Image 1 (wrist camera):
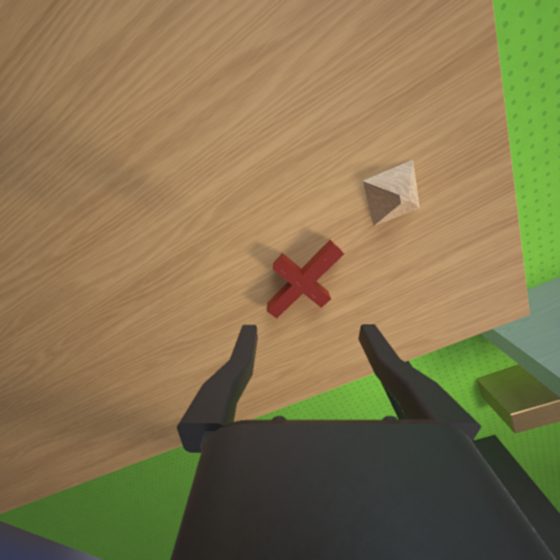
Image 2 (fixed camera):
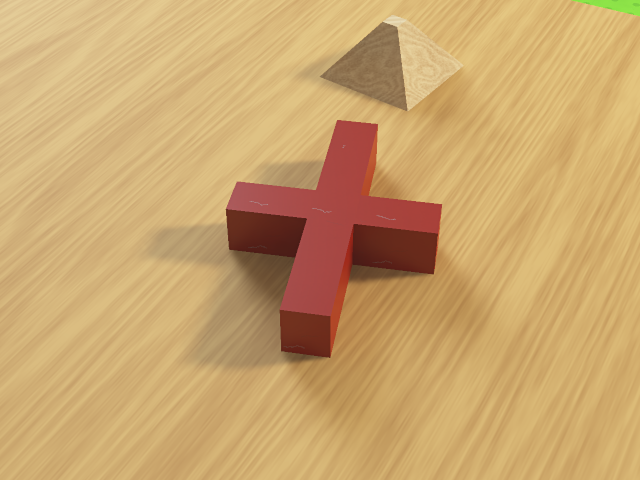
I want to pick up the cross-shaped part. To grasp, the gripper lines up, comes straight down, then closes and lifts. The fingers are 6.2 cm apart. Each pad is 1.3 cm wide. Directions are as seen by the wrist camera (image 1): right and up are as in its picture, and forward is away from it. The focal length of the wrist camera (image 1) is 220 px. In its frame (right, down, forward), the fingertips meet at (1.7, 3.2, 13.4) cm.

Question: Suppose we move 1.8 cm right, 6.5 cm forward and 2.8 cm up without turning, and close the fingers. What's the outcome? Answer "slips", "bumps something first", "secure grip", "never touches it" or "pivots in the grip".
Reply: never touches it

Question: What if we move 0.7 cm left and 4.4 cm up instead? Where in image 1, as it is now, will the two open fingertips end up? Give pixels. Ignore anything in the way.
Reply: (245, 261) and (347, 261)

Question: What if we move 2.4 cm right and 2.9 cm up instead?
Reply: (297, 285) and (399, 285)

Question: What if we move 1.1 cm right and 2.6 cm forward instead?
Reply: (276, 324) and (361, 324)

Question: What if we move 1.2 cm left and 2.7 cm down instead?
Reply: (238, 376) and (340, 376)

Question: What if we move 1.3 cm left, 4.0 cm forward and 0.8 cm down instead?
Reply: (245, 331) and (323, 330)

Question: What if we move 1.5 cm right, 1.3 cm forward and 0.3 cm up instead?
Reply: (281, 323) and (374, 323)

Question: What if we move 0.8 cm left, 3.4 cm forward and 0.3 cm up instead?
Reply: (251, 318) and (332, 318)

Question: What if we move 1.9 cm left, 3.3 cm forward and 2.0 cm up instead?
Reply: (237, 296) and (318, 295)
